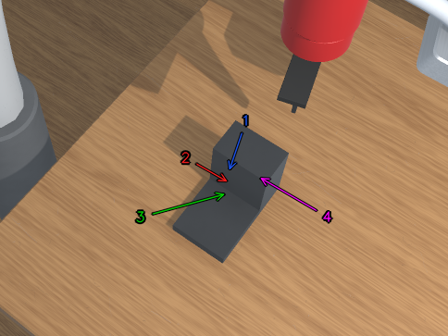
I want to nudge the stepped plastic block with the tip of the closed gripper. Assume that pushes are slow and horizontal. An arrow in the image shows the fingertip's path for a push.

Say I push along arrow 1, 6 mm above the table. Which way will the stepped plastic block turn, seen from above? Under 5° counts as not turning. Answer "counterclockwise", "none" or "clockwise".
counterclockwise

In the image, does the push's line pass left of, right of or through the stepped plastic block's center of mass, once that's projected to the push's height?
Left of it

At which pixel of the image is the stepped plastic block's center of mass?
(240, 179)

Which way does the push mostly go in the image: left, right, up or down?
down

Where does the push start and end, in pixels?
From (241, 133) to (229, 168)
